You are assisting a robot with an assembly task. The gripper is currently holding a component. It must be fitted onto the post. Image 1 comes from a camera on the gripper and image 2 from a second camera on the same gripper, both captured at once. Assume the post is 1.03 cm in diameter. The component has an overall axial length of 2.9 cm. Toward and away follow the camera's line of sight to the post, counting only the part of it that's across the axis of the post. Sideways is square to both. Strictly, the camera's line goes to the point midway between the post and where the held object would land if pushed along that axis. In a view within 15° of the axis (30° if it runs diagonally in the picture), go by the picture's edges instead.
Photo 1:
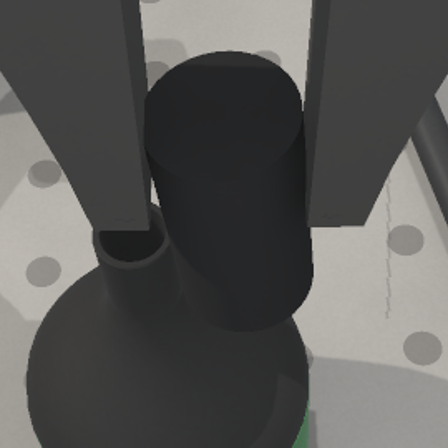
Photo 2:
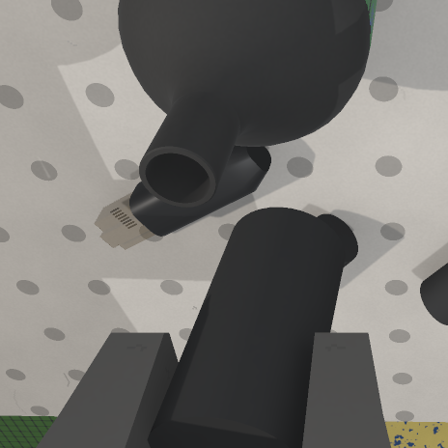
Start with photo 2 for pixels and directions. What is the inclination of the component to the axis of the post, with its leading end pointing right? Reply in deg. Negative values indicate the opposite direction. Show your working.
Leading end at (288, 248)
20 mm back along its center line: (248, 379)
If it were straight, that would be at (257, 380)
The difference has a component of 8.1 px left
At about 9.15 px/mm, that's 8.1 / 9.15 = 0.9 mm
Its back end leans asin(0.9 / 20) = 3° that way, so its leading end points right
Answer: 3
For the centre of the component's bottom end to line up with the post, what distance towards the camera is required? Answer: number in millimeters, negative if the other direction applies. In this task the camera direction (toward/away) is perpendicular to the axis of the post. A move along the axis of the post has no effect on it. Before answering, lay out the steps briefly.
Photo 2: leading end at (288, 248), post at (177, 178)
Photo 1: leading end at (247, 275), post at (132, 233)
Let g be the gap along the axis, d the offset away from photo 2's camera, and s the offset to the right in photo 2
s ≈ 16.5 mm
In photo 2 it looks 2.8 mm out along the axis: 0.69 g + 0.72 d - 0.1 s = 2.8
In photo 1 it looks -7.8 mm out along the axis: 0.56 g - 0.68 d - 0.47 s = -7.8
Solving: g = 3.4 mm, d = 2.9 mm
Answer: 2.9
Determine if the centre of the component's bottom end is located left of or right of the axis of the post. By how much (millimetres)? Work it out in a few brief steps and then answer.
Leading end at (288, 248), post at (177, 178)
Gap along the axis ≈ 3.4 mm
Pushed straight on, it lands at (292, 231)
Its miss has a component of 125.3 px right
Scale that way ≈ 7.6 px/mm
Offset = 125.3 / 7.6 = 16.5 mm
Answer: Right, 16.5 mm
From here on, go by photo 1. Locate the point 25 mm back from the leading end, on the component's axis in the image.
(224, 142)
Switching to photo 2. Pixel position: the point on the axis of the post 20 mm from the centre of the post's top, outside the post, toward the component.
(120, 297)
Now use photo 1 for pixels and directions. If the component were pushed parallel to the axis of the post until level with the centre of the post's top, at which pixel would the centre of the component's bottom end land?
(248, 289)
